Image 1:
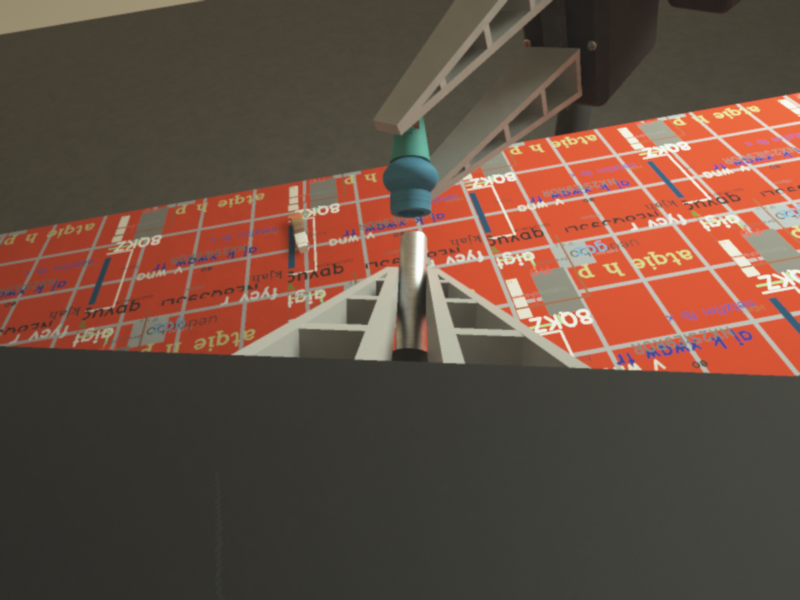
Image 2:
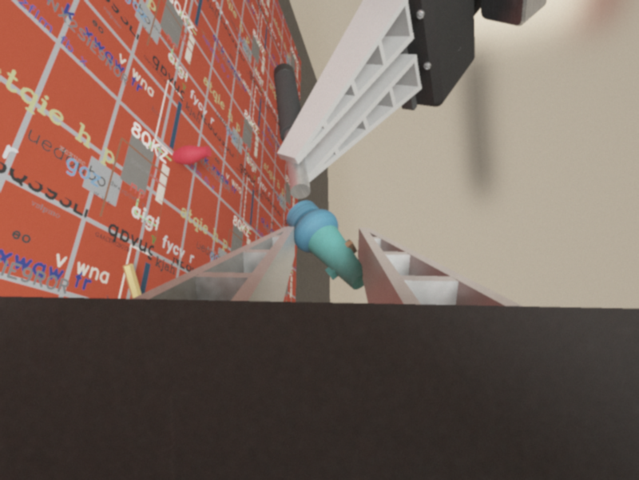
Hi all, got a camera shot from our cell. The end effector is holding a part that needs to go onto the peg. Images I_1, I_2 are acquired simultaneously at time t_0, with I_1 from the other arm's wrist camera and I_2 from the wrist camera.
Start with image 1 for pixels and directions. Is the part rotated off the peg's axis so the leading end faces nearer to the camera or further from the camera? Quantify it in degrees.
25° further

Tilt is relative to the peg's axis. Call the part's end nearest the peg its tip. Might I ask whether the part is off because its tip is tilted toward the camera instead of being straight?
No

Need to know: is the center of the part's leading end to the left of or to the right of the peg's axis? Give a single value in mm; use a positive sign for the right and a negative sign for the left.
-1.7

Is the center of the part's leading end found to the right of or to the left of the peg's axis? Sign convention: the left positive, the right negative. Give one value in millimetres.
1.7

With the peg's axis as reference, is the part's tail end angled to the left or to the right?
left

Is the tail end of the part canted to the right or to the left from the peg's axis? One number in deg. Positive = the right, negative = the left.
-3
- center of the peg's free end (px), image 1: (413, 239)
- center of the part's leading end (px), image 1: (410, 213)
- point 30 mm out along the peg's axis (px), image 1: (415, 183)
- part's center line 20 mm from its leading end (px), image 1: (410, 167)
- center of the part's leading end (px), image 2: (301, 214)
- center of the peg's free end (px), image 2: (300, 191)
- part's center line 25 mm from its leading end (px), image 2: (326, 243)
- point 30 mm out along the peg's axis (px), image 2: (306, 234)
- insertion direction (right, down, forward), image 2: [-0.13, -0.78, 0.62]
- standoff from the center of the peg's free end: 14.8 mm
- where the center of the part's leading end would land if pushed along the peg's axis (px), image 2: (298, 194)
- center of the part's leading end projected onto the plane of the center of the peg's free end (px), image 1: (409, 241)
